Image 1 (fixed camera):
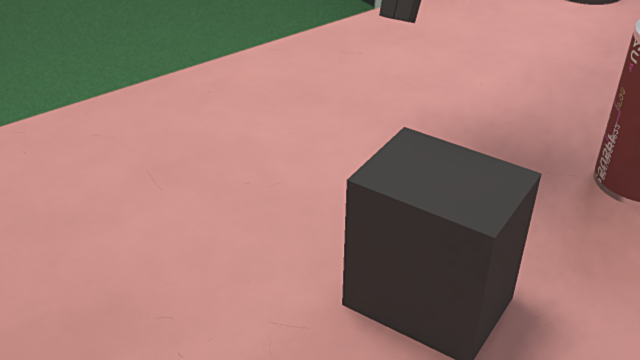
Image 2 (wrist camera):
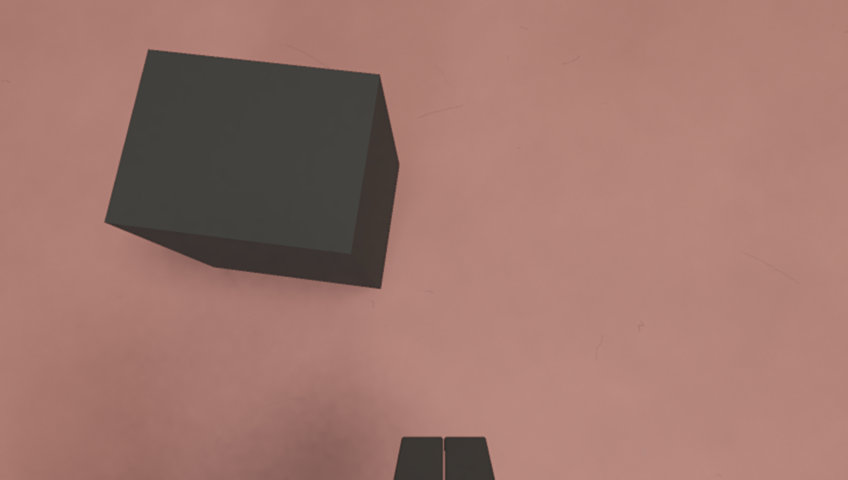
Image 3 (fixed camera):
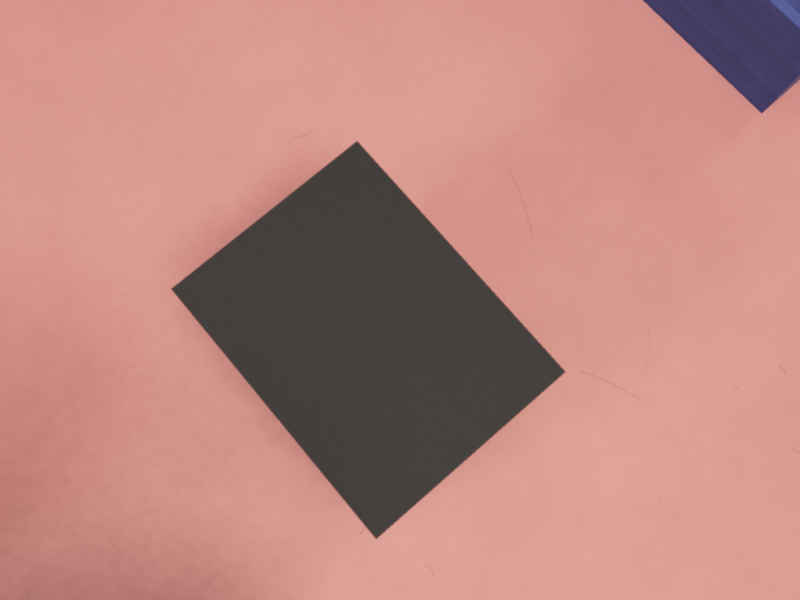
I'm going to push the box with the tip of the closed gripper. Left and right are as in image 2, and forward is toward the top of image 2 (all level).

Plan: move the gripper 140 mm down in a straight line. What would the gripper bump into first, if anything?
The table
